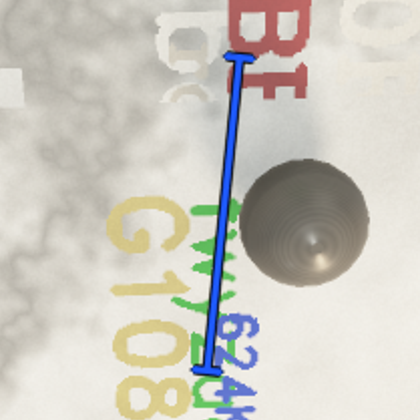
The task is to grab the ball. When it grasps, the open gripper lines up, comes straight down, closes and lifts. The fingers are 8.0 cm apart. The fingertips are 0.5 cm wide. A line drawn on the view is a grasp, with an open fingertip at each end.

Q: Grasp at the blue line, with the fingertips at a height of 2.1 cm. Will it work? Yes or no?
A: No
